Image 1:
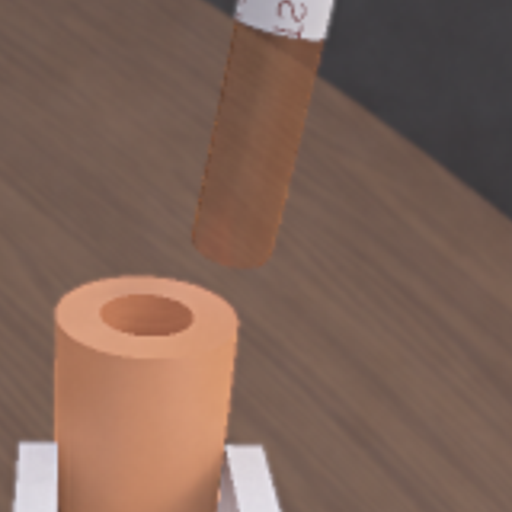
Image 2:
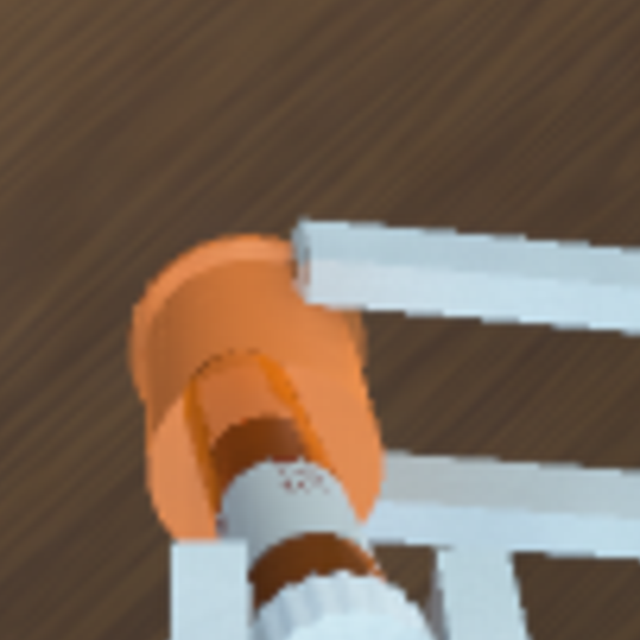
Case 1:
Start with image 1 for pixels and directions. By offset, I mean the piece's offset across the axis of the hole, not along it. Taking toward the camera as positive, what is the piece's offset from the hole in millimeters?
-5.3 mm
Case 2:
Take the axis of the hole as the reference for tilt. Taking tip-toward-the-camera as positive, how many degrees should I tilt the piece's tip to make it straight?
2 degrees
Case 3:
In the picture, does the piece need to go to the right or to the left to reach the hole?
It needs to go to the left.
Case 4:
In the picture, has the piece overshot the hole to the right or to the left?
It has overshot to the right.
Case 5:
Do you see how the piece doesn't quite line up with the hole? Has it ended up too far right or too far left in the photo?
It's ended up too far right.
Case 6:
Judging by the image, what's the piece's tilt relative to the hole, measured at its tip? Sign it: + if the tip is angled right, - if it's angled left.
-7°
